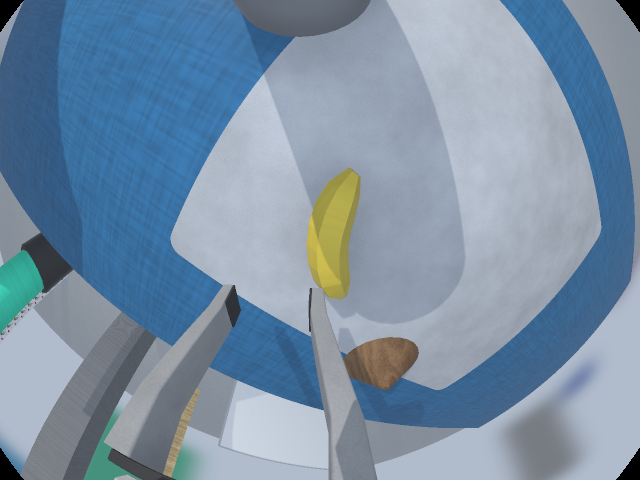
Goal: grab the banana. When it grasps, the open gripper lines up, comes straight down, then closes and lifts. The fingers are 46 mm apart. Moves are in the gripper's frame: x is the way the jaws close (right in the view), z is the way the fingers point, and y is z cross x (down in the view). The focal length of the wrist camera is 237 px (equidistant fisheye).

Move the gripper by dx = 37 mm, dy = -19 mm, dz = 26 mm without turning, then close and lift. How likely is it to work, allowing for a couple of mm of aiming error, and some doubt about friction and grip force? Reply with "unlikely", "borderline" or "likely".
likely

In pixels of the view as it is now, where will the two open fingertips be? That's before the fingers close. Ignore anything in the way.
[297, 253] and [366, 253]

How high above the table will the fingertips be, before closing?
6 mm

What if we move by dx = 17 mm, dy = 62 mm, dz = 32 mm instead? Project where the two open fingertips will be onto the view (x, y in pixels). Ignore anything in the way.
[280, 330] and [332, 331]

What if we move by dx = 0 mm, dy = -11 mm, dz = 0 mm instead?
[234, 283] and [309, 286]
